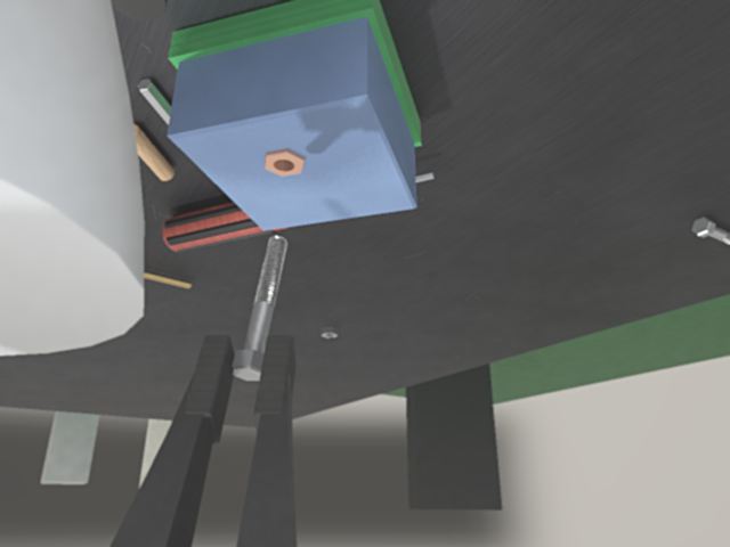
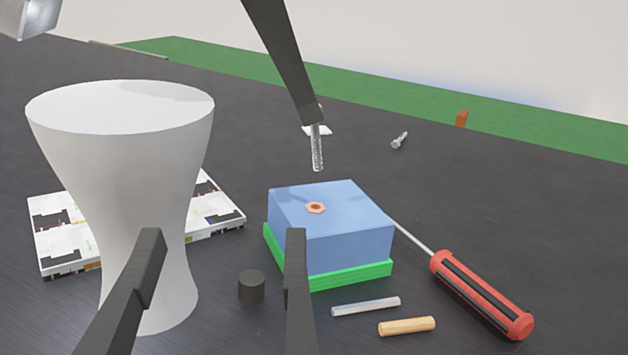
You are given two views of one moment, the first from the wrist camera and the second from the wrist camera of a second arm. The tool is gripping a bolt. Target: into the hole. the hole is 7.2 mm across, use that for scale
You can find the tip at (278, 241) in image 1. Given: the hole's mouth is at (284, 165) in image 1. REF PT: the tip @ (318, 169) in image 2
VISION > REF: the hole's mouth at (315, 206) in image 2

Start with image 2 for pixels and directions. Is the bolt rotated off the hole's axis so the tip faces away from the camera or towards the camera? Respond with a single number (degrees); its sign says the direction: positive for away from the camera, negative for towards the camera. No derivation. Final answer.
+7
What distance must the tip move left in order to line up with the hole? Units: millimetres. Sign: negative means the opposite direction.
-1
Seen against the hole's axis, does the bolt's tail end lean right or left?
left
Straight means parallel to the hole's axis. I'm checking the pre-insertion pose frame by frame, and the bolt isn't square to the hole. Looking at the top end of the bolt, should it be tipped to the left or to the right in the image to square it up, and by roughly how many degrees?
To the right, about 8°
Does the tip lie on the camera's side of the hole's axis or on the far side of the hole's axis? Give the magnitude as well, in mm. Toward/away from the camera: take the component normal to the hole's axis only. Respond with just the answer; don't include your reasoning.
0 mm
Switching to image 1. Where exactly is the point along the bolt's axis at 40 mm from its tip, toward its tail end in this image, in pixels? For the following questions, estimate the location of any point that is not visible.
(252, 358)
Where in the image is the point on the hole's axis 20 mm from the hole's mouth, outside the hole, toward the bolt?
(280, 218)
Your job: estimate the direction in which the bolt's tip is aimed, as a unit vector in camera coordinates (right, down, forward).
[0.10, -0.84, 0.53]
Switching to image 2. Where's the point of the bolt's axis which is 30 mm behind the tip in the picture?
(314, 128)
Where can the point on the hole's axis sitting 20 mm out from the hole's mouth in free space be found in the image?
(318, 180)
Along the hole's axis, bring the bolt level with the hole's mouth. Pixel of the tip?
(314, 206)
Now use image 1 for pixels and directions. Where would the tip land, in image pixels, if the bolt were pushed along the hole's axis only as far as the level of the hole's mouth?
(283, 164)
